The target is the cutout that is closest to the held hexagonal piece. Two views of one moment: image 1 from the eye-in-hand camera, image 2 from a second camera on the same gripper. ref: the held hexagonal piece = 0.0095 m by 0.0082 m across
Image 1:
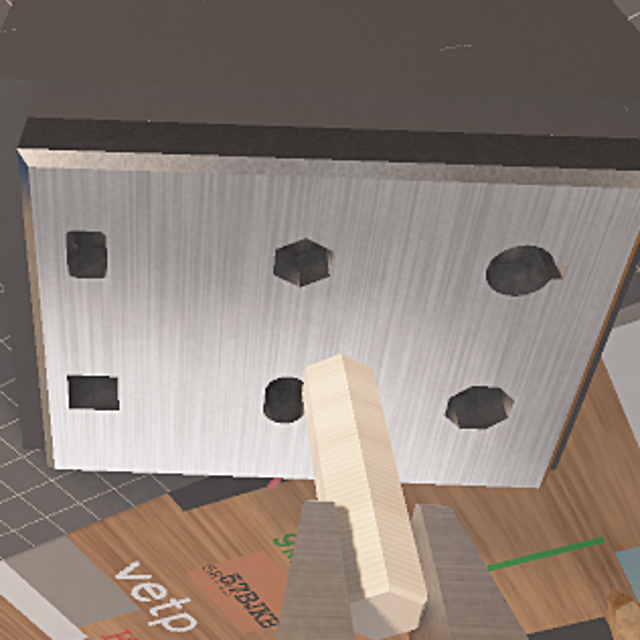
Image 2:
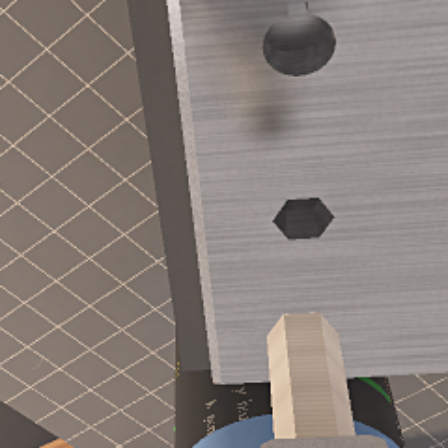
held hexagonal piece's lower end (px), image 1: [336, 377]
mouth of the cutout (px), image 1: [303, 263]
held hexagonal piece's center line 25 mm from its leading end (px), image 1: [373, 571]
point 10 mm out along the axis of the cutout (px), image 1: [309, 312]
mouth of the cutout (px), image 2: [303, 219]
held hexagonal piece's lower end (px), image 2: [302, 332]
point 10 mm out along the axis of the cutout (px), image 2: [311, 264]
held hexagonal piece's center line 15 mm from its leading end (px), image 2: [313, 429]
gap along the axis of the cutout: 24.2 mm
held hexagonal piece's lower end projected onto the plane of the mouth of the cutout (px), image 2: [283, 212]
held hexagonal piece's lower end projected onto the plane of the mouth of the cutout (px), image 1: [317, 247]
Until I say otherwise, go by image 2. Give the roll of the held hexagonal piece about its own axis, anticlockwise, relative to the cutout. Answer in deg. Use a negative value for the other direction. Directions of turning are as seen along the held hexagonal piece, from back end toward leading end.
0.0
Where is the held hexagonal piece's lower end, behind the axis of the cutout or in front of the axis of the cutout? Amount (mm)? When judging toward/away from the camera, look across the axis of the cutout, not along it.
in front, 2.1 mm
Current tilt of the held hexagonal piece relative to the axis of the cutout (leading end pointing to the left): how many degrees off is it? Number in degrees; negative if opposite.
-1.5
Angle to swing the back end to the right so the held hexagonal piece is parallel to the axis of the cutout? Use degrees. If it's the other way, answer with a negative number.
1.5
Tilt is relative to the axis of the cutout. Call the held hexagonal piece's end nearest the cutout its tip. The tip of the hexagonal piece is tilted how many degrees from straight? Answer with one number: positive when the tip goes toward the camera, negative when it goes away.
-1.9°
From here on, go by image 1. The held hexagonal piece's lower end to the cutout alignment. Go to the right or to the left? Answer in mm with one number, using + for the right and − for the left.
-2.4
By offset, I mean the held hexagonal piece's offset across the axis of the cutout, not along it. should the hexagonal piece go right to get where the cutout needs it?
no
